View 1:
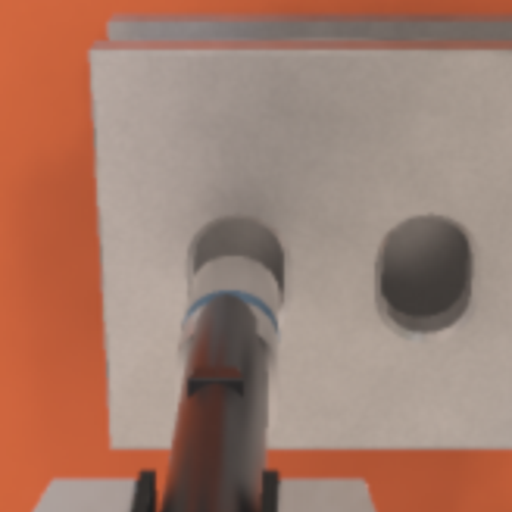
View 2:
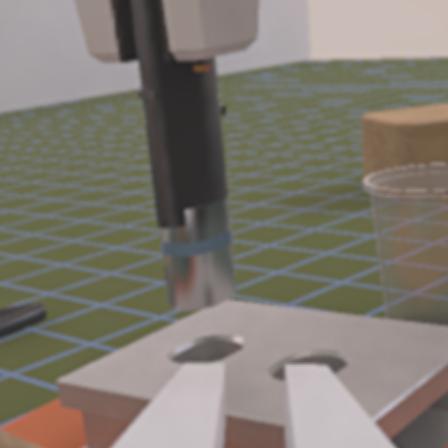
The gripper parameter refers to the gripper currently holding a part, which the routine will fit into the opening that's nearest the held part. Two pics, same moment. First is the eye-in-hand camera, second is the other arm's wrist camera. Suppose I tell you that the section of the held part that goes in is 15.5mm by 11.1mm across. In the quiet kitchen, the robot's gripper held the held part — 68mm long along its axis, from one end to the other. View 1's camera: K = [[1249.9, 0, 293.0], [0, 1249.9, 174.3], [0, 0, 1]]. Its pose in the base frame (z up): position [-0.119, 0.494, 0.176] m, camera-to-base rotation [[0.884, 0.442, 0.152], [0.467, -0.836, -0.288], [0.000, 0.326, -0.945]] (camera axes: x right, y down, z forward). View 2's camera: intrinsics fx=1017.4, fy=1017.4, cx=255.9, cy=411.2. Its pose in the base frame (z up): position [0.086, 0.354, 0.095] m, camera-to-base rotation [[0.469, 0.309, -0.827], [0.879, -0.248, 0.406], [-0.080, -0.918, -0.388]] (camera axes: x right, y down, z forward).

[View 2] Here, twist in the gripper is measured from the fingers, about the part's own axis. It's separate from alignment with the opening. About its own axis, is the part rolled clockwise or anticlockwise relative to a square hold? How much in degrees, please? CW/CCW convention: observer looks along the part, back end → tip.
0.0°

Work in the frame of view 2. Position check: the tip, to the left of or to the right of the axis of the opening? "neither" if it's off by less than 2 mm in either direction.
neither

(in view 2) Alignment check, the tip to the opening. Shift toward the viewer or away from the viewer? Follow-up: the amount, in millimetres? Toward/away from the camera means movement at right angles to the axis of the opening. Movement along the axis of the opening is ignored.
0 mm
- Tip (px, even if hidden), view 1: (234, 311)
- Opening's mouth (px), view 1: (239, 279)
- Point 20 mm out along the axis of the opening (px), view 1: (232, 350)
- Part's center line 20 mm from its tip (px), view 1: (226, 392)
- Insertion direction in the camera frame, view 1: [0.00, -0.33, 0.95]
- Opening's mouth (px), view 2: (207, 349)
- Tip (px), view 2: (202, 299)
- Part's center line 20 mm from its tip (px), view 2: (192, 199)
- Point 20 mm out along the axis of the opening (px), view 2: (197, 253)
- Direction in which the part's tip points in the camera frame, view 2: [0.08, 0.92, 0.39]
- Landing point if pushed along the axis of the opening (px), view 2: (207, 348)
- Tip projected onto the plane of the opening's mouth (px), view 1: (238, 277)

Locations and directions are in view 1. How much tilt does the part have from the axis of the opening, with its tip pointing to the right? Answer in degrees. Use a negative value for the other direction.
0.0
